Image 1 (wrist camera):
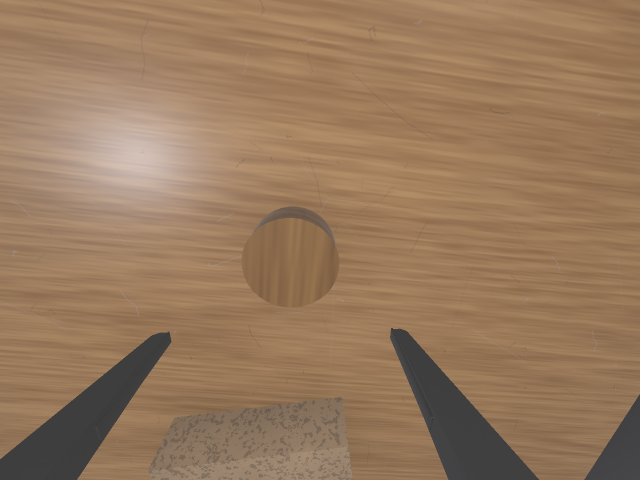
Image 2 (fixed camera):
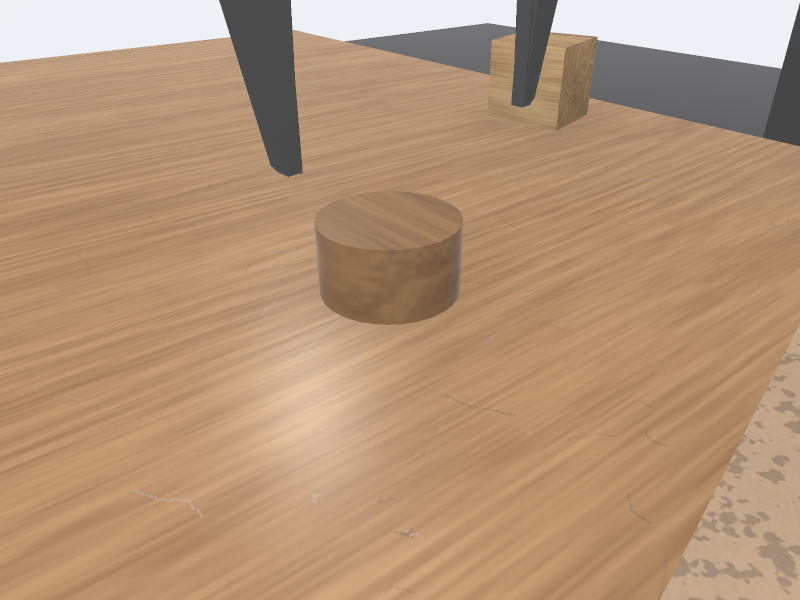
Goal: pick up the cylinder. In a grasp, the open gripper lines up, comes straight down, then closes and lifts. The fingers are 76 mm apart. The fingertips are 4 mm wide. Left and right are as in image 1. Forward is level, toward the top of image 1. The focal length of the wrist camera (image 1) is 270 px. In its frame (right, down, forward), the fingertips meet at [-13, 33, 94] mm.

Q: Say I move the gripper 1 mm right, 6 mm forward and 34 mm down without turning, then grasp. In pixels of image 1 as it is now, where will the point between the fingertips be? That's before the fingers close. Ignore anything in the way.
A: [291, 274]

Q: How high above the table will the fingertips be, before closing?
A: 15 mm

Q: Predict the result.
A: It's held firmly, and lifts cleanly.

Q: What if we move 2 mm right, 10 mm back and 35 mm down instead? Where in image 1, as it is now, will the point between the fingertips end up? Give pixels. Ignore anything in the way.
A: [293, 304]

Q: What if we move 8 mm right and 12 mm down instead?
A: [305, 313]
